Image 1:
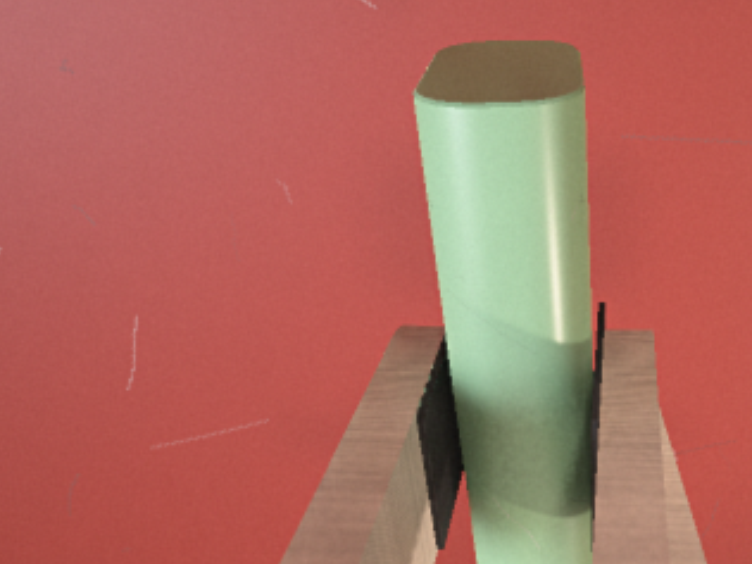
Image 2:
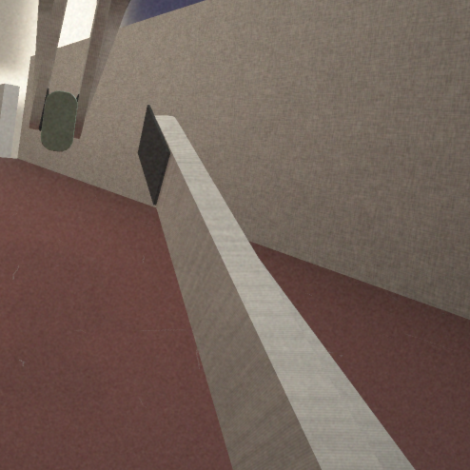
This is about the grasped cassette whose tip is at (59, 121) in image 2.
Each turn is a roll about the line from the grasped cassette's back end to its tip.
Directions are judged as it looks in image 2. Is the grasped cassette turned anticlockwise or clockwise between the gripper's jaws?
Anticlockwise
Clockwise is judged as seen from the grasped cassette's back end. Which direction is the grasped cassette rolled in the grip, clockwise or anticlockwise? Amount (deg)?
Clockwise, 4.4 degrees
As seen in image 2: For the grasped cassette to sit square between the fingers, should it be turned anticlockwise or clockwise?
Clockwise
